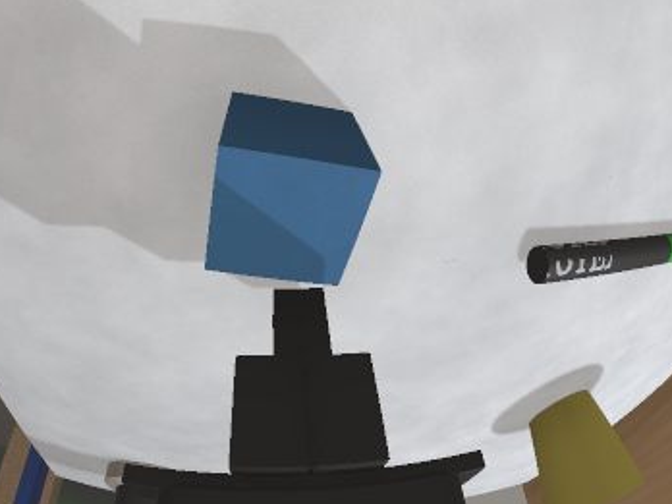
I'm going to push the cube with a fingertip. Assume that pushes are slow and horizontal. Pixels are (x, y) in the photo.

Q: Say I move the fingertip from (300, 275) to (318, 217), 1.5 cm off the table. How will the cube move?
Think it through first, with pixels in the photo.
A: In the photo, it goes mostly up.
The center of mass is at (283, 185). Projected to the push's height, it's at (283, 180).
The push's line passes right of the center of mass.
Pushing up, right of the center of mass, turns it counterclockwise.
Answer: It slides, and turns counterclockwise by about 20° (seen from above).
